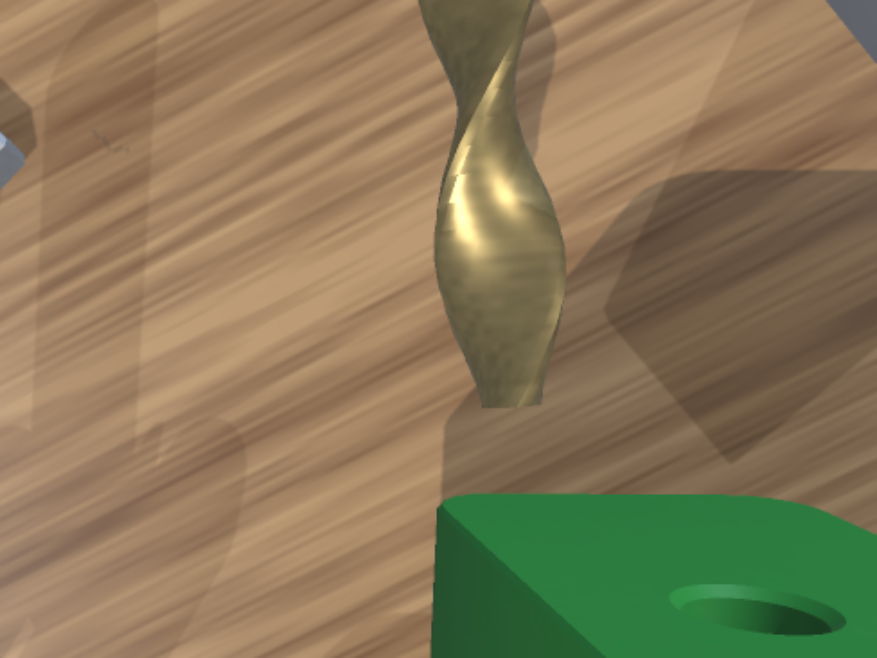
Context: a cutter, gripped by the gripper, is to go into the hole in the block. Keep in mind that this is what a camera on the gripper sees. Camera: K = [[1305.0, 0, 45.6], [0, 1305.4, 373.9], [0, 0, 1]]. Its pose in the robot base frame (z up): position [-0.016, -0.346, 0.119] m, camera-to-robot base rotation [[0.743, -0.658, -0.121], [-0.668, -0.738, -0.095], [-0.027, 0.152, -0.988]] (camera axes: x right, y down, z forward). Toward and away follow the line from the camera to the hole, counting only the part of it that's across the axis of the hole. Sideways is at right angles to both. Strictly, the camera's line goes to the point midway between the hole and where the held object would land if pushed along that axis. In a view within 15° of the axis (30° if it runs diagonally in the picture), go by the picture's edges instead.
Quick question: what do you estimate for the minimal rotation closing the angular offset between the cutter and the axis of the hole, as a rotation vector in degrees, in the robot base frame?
[8, -7, -5]

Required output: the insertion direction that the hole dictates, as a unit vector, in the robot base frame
[-0.67, -0.74, 0.00]

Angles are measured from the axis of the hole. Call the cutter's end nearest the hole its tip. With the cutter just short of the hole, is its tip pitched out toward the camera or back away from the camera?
Out toward the camera

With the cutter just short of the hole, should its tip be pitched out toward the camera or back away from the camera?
Back away from the camera

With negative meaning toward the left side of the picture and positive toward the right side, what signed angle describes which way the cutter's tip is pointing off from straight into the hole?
+8°

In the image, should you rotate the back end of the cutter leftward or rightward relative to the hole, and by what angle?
Rightward, 8°
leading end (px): (511, 406)
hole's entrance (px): (755, 608)
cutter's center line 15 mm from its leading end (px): (491, 167)
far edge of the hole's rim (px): (750, 589)
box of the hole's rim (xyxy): [681, 587, 832, 631]
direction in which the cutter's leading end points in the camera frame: [0.07, 1.00, -0.03]
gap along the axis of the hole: 13.0 mm
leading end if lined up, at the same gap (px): (772, 407)
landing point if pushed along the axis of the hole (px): (500, 606)
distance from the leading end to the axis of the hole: 16.1 mm
